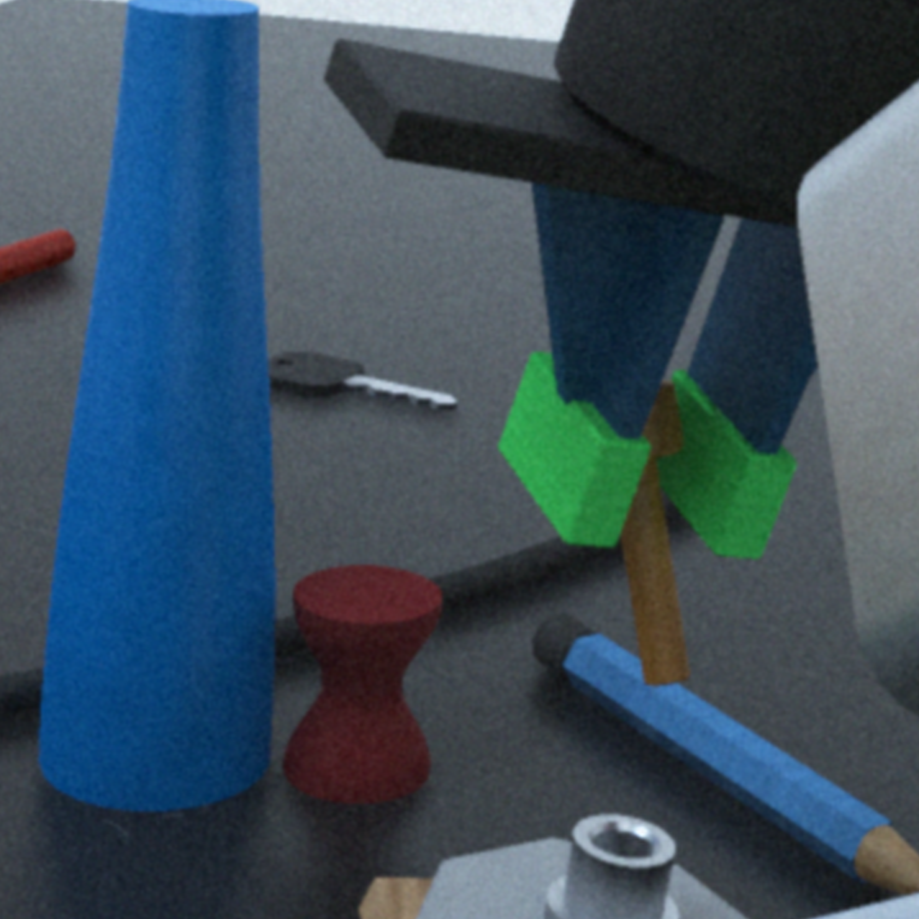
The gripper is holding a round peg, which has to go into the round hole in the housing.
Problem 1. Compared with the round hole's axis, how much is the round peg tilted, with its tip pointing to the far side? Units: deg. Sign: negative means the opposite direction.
-12

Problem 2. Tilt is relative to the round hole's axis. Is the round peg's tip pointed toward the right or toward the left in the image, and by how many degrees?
Toward the right, 19°

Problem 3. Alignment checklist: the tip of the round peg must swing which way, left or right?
left

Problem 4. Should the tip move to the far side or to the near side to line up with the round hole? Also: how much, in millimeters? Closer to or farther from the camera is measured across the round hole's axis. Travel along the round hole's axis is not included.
far side, 0.9 mm
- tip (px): (667, 681)
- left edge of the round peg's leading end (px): (644, 684)
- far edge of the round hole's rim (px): (627, 825)
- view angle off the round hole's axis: 64°
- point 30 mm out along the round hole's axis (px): (662, 623)
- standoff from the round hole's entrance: 22.8 mm
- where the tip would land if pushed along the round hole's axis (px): (638, 846)
